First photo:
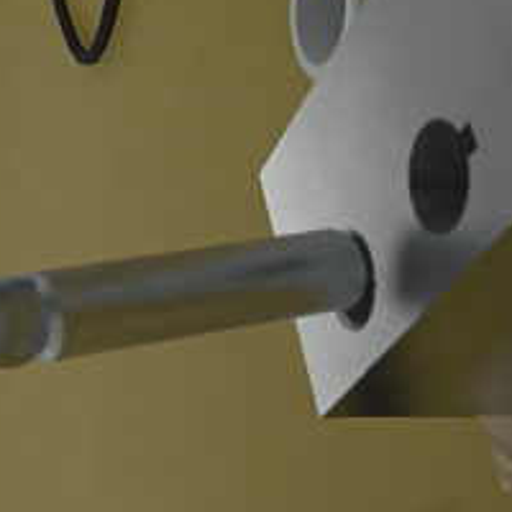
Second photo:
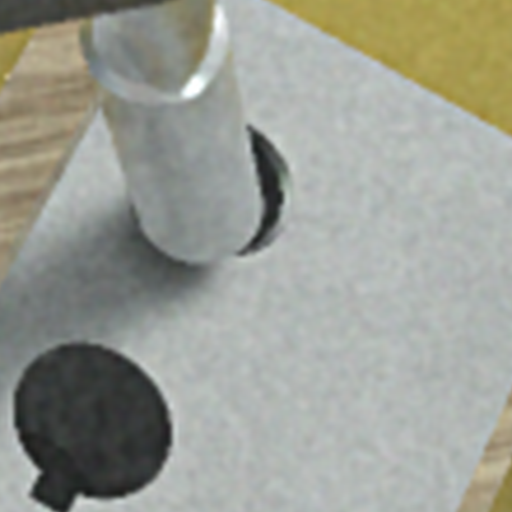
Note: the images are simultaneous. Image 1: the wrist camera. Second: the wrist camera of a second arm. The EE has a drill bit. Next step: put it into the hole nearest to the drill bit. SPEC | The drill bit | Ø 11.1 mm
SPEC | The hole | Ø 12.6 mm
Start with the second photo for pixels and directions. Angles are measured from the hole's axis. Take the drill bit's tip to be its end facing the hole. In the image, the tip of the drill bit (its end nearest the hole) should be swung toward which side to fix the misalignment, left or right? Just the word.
left
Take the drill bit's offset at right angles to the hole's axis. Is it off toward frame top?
No
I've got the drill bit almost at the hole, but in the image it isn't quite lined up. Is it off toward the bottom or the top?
bottom
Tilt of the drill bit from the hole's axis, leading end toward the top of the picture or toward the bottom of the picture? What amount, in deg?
3 deg up
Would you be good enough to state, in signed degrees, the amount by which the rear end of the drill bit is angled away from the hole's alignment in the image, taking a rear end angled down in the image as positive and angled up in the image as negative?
+3°
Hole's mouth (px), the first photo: [351, 280]
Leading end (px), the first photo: [339, 268]
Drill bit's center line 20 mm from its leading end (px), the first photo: [220, 287]
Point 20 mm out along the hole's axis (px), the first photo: [208, 281]
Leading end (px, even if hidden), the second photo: [199, 207]
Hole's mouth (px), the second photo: [217, 183]
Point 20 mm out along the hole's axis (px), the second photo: [284, 100]
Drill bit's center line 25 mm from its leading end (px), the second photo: [176, 124]
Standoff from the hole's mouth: 3.7 mm
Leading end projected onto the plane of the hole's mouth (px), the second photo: [188, 221]
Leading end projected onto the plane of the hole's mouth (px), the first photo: [366, 268]
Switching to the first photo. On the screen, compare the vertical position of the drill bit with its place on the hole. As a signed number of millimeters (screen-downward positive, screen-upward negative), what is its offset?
-1.7 mm
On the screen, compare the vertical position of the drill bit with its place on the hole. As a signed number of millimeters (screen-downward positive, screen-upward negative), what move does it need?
+1.7 mm
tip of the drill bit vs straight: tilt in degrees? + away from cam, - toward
+20°
